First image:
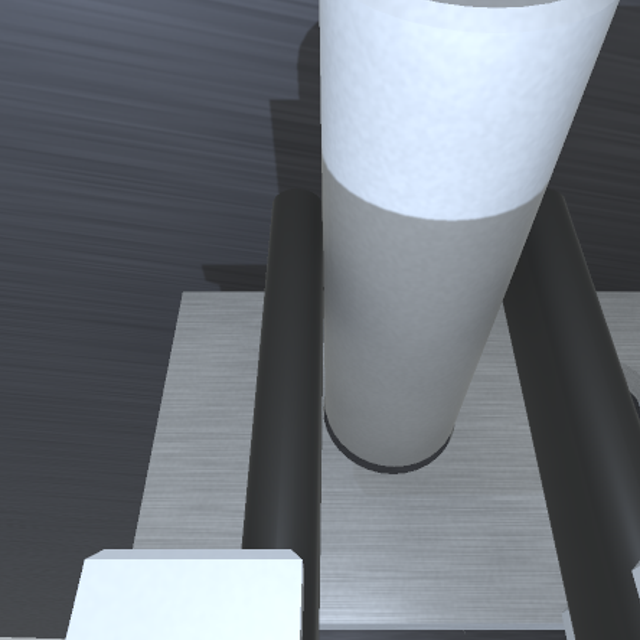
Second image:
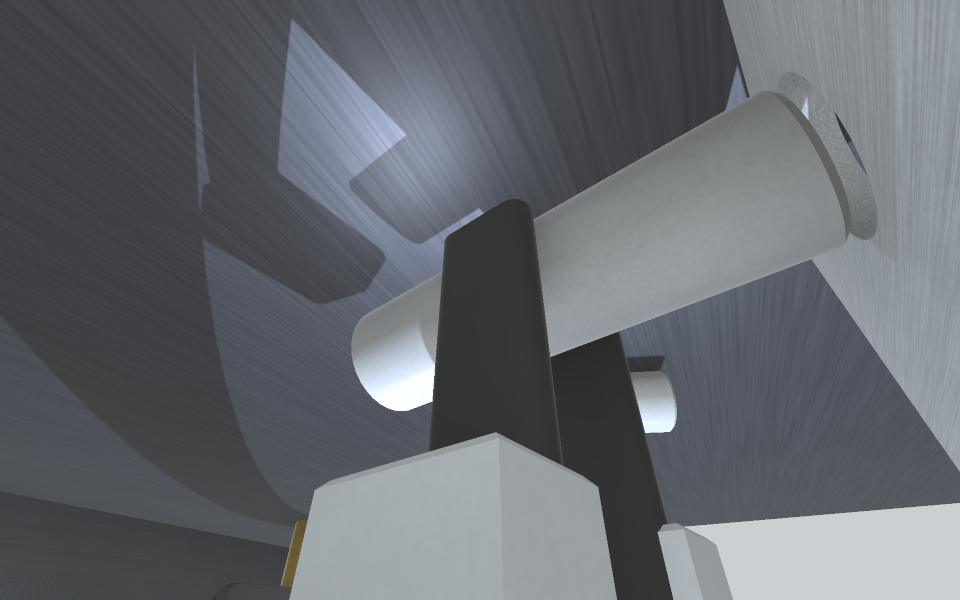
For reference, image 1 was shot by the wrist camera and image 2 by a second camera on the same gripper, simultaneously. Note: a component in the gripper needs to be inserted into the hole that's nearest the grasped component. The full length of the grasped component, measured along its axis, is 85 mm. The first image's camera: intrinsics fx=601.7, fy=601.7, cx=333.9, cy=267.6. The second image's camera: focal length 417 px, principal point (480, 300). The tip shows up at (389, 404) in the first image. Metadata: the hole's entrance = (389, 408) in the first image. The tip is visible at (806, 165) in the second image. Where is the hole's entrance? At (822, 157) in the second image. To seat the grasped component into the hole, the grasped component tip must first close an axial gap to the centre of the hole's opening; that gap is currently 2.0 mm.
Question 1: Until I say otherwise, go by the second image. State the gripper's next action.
It's lined up and straight, so guide it straight in.
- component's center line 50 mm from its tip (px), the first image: (421, 228)
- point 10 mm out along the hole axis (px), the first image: (393, 383)
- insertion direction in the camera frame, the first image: [0.00, 0.62, 0.78]
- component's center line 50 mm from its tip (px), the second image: (512, 303)
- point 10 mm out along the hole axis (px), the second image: (743, 194)
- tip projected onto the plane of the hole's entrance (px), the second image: (823, 158)
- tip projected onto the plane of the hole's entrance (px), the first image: (389, 409)
